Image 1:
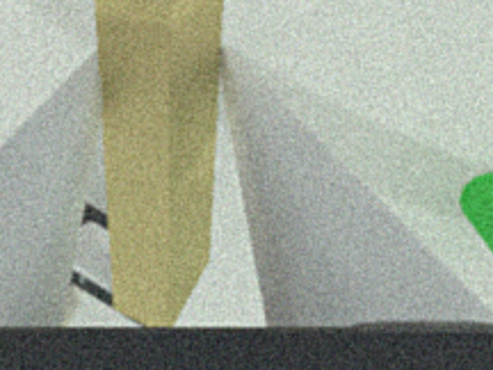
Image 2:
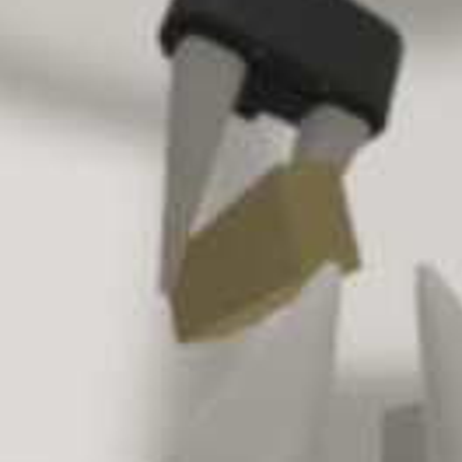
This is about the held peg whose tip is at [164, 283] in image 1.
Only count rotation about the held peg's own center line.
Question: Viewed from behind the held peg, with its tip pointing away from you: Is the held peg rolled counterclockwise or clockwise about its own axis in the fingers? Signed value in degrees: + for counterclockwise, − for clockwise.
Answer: -28
